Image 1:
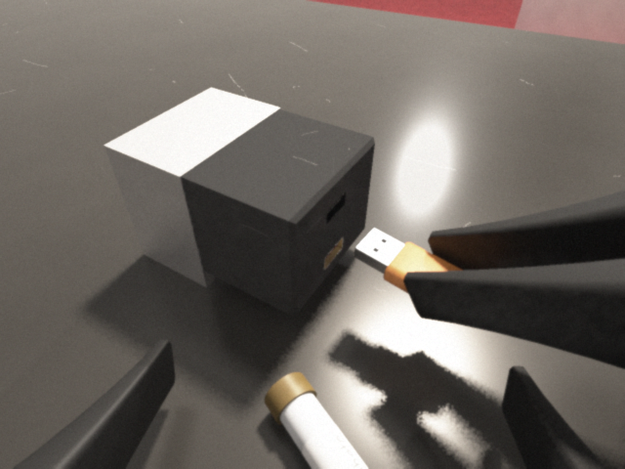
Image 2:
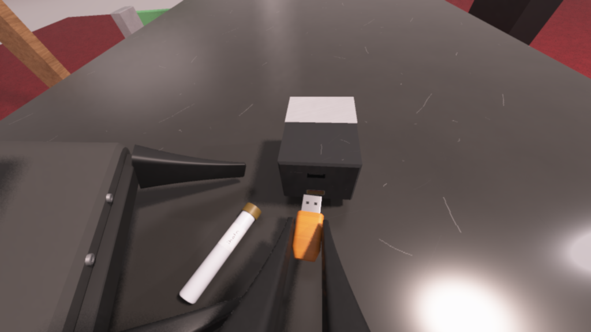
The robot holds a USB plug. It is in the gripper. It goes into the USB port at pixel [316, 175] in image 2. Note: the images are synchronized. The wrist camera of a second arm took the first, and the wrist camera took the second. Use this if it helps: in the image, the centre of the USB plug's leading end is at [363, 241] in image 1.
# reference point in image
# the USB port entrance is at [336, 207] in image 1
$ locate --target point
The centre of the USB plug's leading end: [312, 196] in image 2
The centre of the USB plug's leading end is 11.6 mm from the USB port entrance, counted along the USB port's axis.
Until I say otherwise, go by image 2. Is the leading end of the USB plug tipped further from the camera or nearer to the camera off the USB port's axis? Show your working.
If it were straight, the USB plug would be seen about 59° from end-on
It's seen about 65° from end-on
Its rear end leans 65 - 59 = 6° further from the camera, so its leading end points nearer to the camera
Final answer: Nearer
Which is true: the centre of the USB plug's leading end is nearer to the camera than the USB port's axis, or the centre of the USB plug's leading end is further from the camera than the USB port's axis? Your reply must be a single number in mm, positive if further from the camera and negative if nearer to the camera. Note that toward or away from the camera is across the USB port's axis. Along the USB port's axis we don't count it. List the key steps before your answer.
Image 2: leading end at [312, 196], USB port at [316, 175]
Image 1: leading end at [363, 241], USB port at [336, 207]
Let g be the gap along the axis, d the offset away from image 2's camera, and s the offset to the right in image 2
s ≈ -1.6 mm
In image 2 it looks 14.2 mm out along the axis: 0.8 g + 0.6 d = 14.2
In image 1 it looks 7.3 mm across the axis (down is positive): 0.76 d - 0.66 s = 7.3
Solving: g = 11.6 mm, d = 8.2 mm
Final answer: 8.2
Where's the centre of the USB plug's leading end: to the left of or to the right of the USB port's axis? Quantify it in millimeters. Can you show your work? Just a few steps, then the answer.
Leading end at [312, 196], USB port at [316, 175]
Gap along the axis ≈ 11.6 mm
Pushed straight in, it lands at [313, 182]
Its miss has a component of 2.3 px to the left
Scale that way ≈ 1.45 px/mm
Offset = 2.3 / 1.45 = 1.6 mm
Final answer: 1.6 mm left
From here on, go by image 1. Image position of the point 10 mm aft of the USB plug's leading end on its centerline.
[390, 256]
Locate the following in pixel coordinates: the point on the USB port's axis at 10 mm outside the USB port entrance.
[363, 218]
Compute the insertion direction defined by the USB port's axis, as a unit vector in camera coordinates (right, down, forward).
[-0.85, -0.36, 0.39]
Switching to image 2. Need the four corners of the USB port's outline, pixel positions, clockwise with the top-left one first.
[307, 173], [325, 174], [325, 178], [307, 177]
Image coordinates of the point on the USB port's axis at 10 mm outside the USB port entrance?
[315, 188]
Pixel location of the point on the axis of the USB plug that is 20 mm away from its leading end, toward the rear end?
[308, 226]
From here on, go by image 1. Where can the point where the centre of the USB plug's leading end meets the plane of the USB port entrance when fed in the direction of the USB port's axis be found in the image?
[332, 229]
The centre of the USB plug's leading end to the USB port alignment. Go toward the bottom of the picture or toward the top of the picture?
Up
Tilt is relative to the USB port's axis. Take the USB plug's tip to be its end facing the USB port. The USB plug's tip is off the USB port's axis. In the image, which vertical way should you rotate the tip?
Down
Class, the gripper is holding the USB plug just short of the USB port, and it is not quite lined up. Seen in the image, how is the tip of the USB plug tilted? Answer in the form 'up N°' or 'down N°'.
up 7°
